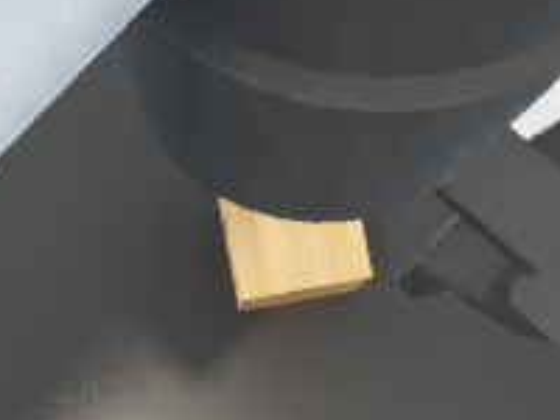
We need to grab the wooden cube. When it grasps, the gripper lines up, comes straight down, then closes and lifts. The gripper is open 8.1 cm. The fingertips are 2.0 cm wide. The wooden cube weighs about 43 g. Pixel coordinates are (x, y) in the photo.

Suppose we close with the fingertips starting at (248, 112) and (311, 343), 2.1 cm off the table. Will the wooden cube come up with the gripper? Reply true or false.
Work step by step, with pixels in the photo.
Way in: clear.
The fingers overlap it by 2.1 cm from their tips.
Width at the pads: 4.2 cm
Once gripped, the pads press on it head-on.
Weight: about 43 g
Center of mass: (289, 234), 0.2 cm horizontally from the middle of where it's gripped
The pads can hold that.
Answer: true
